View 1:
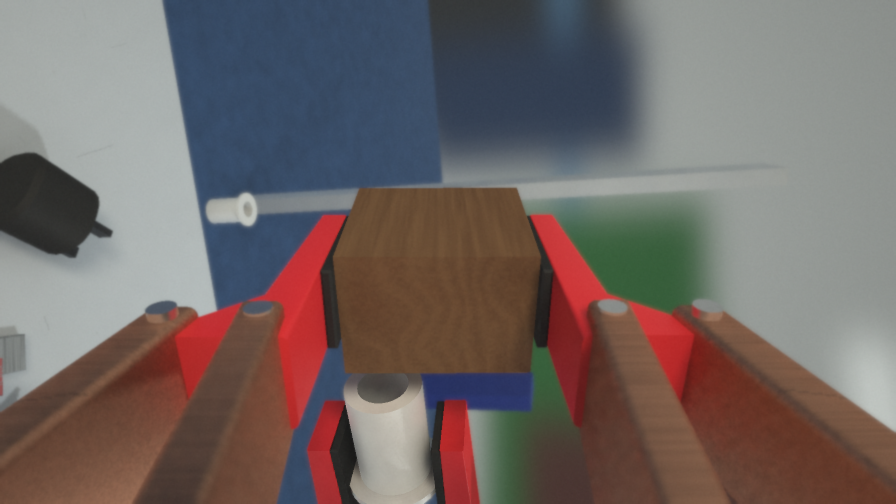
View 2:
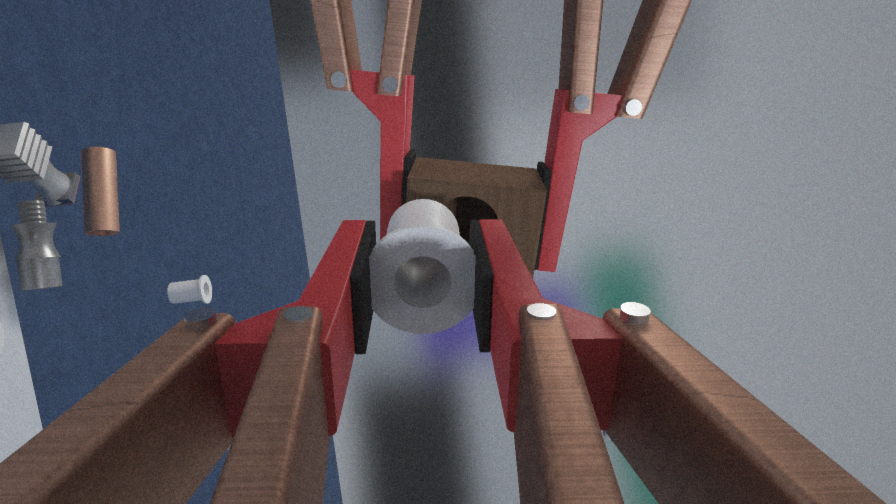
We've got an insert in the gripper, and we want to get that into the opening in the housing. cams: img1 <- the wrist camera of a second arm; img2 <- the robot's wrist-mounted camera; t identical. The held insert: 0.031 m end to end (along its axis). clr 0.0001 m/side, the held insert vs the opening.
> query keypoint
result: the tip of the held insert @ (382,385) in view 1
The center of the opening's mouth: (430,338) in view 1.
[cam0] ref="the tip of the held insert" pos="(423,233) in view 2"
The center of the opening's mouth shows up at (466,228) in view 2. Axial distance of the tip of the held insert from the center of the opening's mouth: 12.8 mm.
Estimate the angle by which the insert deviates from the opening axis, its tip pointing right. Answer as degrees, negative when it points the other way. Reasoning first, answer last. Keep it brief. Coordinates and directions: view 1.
Tip at (382,385)
30 mm back along its center line: (396,468)
If it were straight, that would be at (388,469)
The difference has a component of 8.3 px right
At about 3.64 px/mm, that's 8.3 / 3.64 = 2.3 mm
Its tail end leans asin(2.3 / 30) = 4° that way, so its tip points left
Answer: -4
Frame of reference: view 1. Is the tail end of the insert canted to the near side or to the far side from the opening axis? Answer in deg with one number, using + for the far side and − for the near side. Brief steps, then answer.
Tip at (382,385)
30 mm back along its center line: (396,468)
If it were straight, that would be at (388,469)
The difference has a component of 1.0 px to the far side
At about 2.91 px/mm, that's 1.0 / 2.91 = 0.3 mm
Its tail end leans asin(0.3 / 30) = 1° that way, so its tip points to the near side
Answer: 1
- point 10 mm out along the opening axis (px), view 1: (430,371)
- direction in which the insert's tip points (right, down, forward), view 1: [-0.07, -0.88, -0.47]
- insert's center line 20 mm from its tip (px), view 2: (423,262)
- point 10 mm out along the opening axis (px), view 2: (465,240)
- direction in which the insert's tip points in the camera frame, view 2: [-0.04, -0.39, 0.92]
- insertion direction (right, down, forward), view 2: [0.03, -0.37, 0.93]
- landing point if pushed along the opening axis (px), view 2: (426,218)
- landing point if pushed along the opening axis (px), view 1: (380,343)
